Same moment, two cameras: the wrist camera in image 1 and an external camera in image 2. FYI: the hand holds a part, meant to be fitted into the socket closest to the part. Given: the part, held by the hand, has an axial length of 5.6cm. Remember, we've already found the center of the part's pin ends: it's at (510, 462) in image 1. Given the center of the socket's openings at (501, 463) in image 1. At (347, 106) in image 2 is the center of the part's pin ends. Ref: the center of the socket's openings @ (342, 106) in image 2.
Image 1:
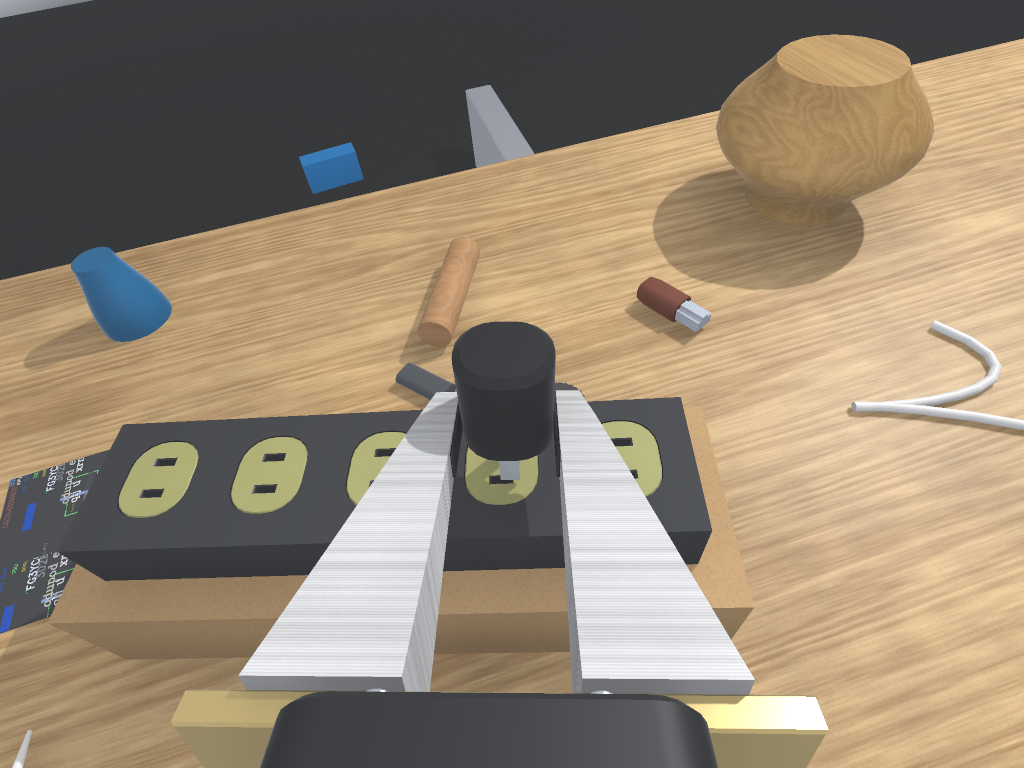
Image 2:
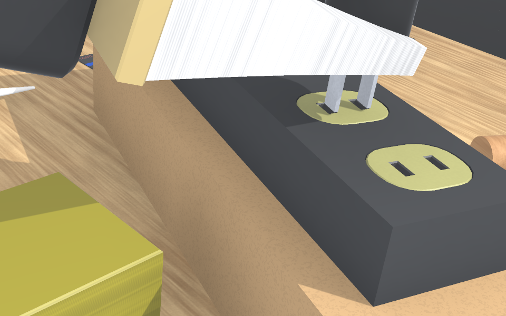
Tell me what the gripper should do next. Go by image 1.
Tilt the part's upper end 2.6° left, pivoting on its tip. Move the part 3 mm left and 1 mm away from the camera. Then slide it straight in.
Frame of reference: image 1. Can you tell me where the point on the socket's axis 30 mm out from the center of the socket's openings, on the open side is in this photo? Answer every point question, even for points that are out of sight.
(492, 410)
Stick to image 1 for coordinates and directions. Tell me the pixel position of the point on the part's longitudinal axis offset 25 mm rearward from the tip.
(507, 418)
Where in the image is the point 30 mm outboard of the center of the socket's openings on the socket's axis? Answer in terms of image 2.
(359, 19)
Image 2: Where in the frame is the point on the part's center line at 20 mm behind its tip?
(359, 50)
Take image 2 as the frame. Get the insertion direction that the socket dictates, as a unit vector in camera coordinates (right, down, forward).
[-0.11, 0.87, 0.48]
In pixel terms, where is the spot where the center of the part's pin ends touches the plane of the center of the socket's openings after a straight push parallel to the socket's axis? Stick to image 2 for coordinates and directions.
(346, 110)
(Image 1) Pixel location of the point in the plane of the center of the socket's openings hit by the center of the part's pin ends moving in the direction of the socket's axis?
(511, 464)
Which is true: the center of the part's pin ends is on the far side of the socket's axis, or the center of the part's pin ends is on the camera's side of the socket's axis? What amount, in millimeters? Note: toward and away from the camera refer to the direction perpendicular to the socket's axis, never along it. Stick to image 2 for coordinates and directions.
3 mm to the camera's side
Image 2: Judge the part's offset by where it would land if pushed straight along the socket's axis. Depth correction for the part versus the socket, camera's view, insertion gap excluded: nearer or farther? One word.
farther
